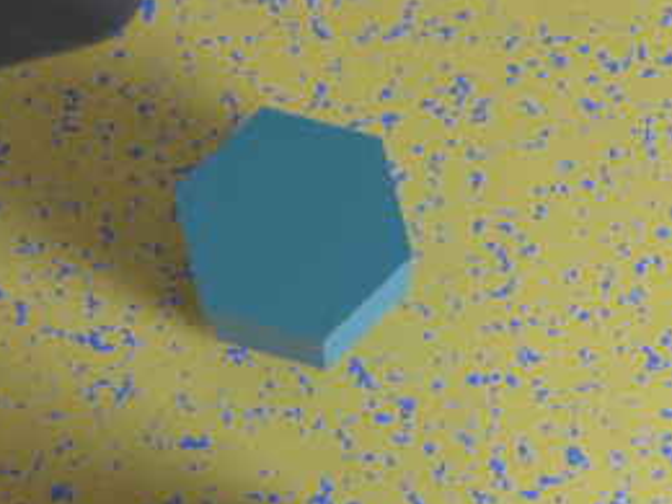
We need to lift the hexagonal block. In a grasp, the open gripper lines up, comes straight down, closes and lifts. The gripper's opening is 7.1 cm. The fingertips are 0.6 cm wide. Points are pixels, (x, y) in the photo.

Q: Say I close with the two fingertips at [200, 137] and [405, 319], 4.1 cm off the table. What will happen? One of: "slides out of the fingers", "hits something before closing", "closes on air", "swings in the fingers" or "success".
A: success
